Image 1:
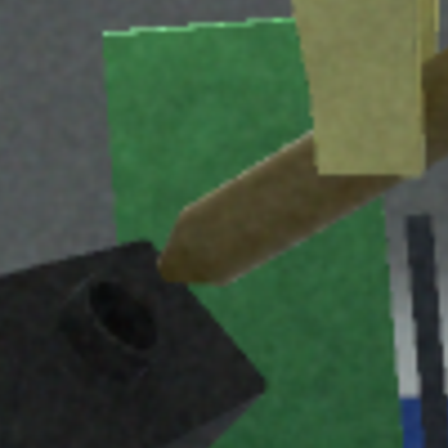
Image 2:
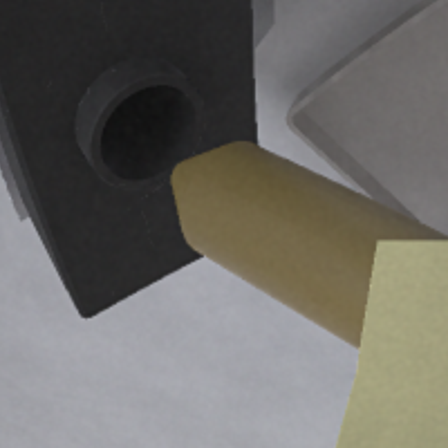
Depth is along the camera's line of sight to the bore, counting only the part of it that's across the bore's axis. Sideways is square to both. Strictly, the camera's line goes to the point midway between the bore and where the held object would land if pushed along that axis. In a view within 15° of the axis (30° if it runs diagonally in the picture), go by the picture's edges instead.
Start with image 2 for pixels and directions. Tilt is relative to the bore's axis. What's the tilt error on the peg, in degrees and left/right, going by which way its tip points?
15° left
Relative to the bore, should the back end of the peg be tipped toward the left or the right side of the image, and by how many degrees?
Toward the left side, 15 degrees
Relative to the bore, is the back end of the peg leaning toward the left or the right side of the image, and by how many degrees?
Toward the right side, 15 degrees
